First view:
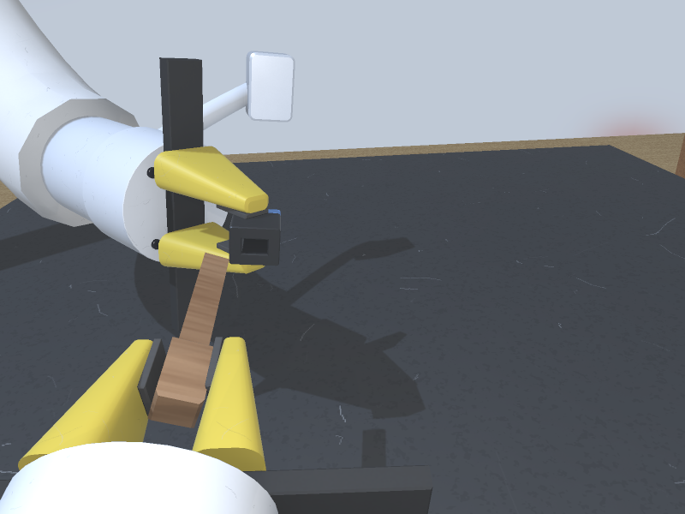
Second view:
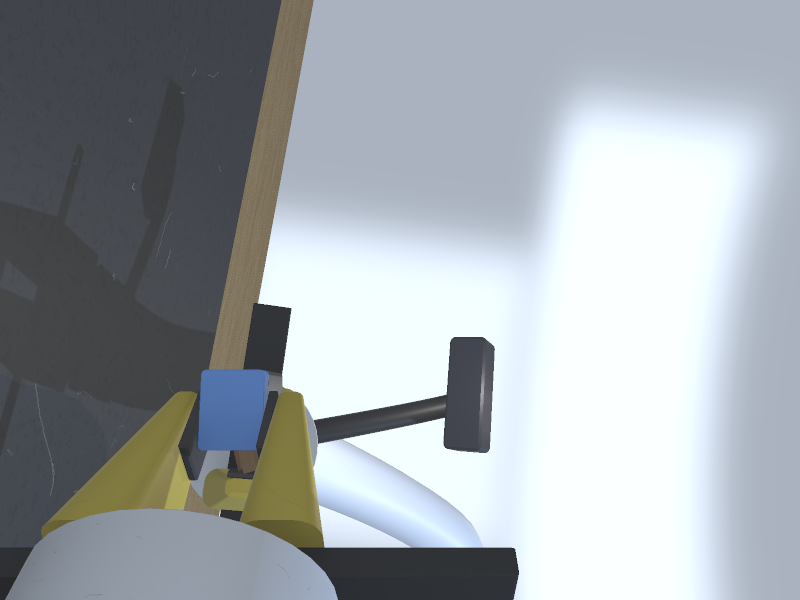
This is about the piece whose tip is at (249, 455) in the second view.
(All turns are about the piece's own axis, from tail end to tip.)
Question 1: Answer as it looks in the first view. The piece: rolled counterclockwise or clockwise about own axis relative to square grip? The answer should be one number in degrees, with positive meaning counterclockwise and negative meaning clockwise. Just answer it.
-22
